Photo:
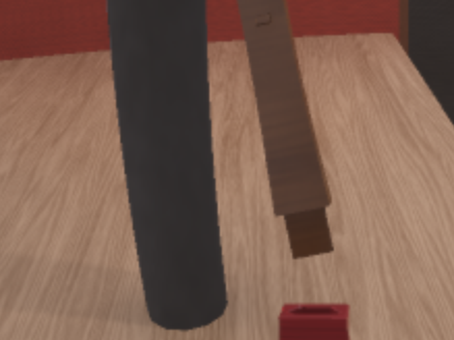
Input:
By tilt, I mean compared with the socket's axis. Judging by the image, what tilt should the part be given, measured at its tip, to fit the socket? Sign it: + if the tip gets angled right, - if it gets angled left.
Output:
-10.7°

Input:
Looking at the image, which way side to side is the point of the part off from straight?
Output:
Right

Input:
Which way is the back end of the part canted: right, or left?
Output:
It's canted left.

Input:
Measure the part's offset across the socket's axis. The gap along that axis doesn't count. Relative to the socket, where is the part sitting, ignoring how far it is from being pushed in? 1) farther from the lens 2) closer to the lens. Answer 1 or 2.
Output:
1

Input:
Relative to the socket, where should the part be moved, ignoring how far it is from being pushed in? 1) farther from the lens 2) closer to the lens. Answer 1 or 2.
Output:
2

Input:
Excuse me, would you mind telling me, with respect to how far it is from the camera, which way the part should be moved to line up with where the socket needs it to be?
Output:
Nearer the camera

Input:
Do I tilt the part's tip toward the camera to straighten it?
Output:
No.

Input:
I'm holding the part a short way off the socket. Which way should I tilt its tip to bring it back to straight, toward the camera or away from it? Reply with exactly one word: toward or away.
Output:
away

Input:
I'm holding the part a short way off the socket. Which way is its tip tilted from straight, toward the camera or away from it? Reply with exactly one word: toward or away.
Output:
toward
